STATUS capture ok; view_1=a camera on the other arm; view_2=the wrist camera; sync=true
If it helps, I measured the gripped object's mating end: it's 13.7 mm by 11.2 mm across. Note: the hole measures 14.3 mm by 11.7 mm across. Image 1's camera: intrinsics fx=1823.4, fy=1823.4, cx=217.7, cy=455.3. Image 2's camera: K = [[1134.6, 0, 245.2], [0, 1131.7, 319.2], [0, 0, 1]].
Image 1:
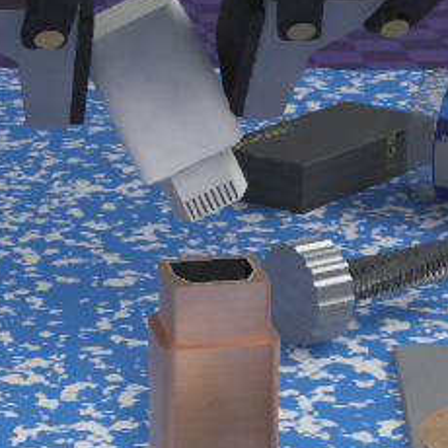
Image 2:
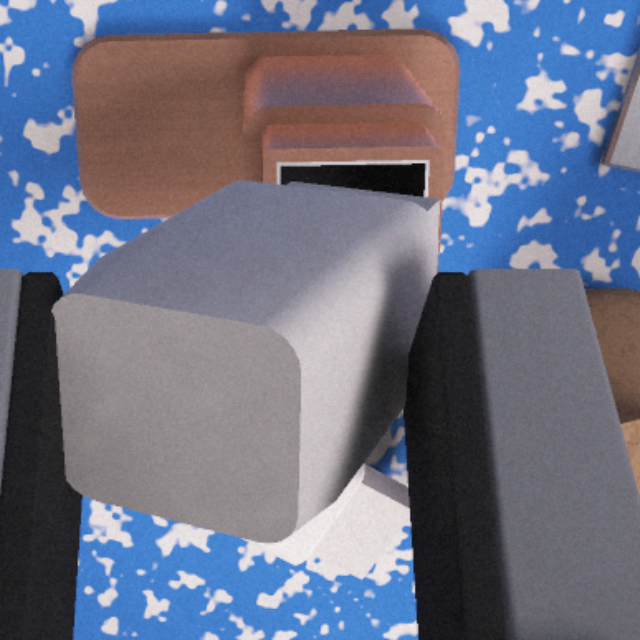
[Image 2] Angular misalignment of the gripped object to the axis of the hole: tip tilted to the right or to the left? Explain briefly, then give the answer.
Tip at [362, 249]
30 mm back along its center line: [216, 378]
If it were straight, that would be at [404, 396]
The difference has a component of 177.3 px to the left
At about 14.98 px/mm, that's 177.3 / 14.98 = 11.8 mm
Its back end leans asin(11.8 / 30) = 23° that way, so its tip points to the right
So: Right

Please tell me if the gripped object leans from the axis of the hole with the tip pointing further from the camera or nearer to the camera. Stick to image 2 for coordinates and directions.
Further

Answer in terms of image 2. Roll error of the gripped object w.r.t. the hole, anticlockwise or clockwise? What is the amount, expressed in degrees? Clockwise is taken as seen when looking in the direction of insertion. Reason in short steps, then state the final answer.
Across its tip, its midline runs from [291, 239] to [437, 259]
Matched to the hole, that would run from [291, 240] to [437, 258]
So it's rolled about 1° clockwise
So: Clockwise, 1°

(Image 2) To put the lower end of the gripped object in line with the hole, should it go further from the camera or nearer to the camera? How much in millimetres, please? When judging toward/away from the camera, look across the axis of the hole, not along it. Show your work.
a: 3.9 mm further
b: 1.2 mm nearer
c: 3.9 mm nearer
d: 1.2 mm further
Image 2: tip at [362, 249], hole at [351, 221]
Image 1: tip at [211, 201], hole at [213, 270]
Let g be the gap along the axis, d the offset away from image 2's camera, and s the offset to the right in image 2
s ≈ 0.3 mm
In image 2 it looks 2.7 mm out along the axis: 0.31 g + 0.95 d = 2.7
In image 1 it looks 12.1 mm out along the axis: 0.94 g - 0.3 d + 0.15 s = 12.1
Solving: g = 12.4 mm, d = -1.2 mm
So: d

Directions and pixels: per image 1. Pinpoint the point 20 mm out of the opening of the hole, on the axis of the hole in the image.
[213, 161]

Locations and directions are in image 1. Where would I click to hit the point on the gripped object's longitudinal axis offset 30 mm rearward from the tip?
[139, 48]

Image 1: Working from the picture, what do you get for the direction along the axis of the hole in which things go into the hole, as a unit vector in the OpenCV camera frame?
[0.00, 0.90, 0.43]

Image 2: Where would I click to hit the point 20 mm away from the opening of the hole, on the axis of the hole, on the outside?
[371, 292]

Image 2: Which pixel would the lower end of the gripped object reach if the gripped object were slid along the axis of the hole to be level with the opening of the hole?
[351, 209]

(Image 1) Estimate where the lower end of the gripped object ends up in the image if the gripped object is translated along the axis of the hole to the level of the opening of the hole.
[211, 268]

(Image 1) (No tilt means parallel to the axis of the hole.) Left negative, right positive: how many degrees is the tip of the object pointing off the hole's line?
24°
